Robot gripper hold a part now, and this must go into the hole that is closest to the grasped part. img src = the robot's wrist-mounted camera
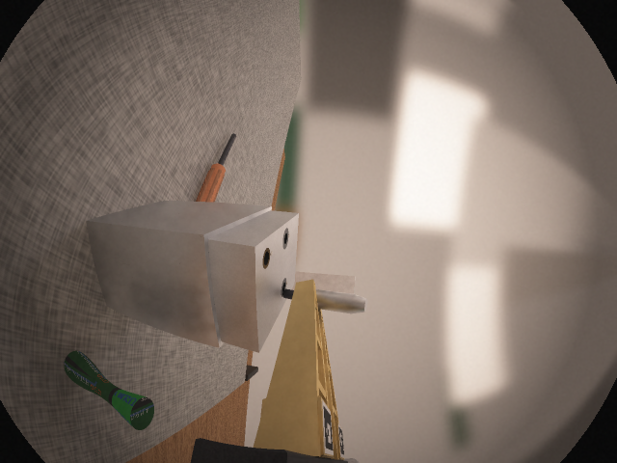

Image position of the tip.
(284, 293)
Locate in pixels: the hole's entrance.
(283, 287)
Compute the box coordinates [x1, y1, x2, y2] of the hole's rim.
[282, 282, 285, 292]
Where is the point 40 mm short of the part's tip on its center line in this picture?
(351, 303)
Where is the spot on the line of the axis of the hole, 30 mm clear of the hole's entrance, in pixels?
(335, 295)
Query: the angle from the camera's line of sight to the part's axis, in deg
58°
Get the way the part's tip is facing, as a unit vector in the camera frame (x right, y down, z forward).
[-0.87, 0.00, 0.49]
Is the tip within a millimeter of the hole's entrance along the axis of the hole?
Yes
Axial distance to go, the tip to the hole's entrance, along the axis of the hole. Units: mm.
0.8 mm
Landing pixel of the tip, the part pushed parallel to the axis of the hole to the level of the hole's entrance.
(283, 293)
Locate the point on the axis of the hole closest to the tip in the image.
(285, 287)
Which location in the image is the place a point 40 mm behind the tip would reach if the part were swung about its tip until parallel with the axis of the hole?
(353, 303)
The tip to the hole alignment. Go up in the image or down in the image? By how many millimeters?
Up, 3.4 mm
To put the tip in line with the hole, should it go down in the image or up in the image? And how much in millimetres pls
Up, 3.4 mm
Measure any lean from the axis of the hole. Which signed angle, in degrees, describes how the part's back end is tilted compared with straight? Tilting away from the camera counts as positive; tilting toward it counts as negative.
-20°
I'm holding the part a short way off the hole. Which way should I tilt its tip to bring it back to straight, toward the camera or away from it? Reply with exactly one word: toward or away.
toward
